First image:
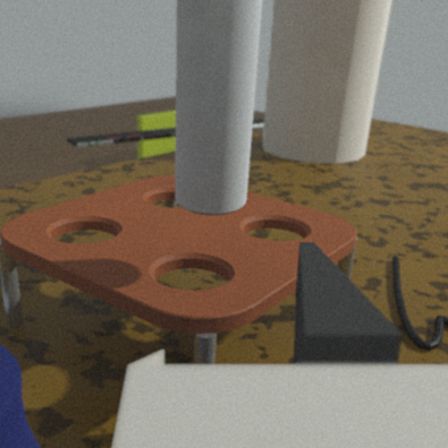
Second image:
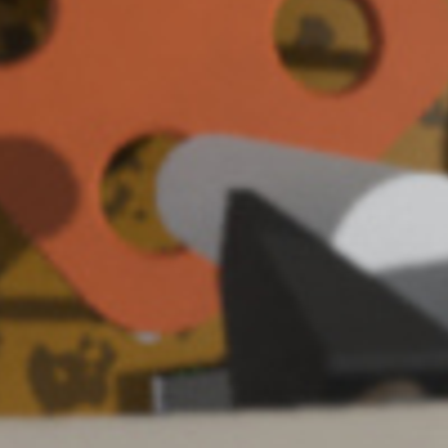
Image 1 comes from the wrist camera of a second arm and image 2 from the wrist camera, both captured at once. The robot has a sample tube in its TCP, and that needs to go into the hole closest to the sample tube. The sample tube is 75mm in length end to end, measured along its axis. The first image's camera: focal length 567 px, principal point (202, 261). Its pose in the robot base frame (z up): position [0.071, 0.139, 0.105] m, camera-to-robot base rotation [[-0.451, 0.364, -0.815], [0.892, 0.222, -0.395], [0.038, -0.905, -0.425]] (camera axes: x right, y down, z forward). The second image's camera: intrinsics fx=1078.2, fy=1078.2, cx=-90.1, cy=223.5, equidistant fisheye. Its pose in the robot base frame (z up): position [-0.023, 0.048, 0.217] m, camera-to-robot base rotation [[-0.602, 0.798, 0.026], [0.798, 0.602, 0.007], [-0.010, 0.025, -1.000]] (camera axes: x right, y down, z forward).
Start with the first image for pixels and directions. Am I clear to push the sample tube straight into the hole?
No. Tilt the sample tube's tail end 6° to the far side, pivoting on its leading end. Shift the sample tube 4.0 mm left and 0.9 mm to the near side. Then guide it straight in.
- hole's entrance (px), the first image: (192, 270)
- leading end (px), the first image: (210, 201)
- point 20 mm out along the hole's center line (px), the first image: (194, 196)
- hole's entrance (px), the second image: (158, 192)
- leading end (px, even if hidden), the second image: (211, 191)
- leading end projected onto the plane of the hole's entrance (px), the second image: (181, 192)
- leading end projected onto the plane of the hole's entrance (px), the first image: (207, 269)
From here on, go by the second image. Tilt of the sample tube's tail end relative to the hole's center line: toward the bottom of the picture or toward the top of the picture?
down
